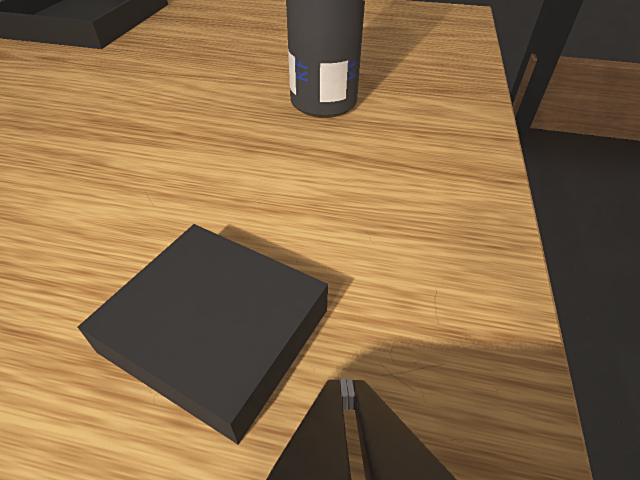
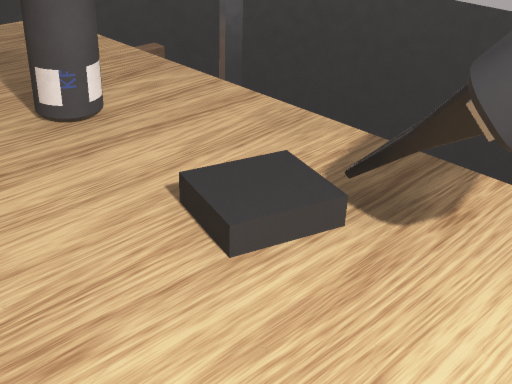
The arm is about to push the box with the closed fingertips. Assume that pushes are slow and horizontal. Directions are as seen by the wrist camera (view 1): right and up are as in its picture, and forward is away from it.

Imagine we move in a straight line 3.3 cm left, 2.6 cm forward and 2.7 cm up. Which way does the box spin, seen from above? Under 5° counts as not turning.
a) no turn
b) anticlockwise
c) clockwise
b

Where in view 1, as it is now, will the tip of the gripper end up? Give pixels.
(267, 302)
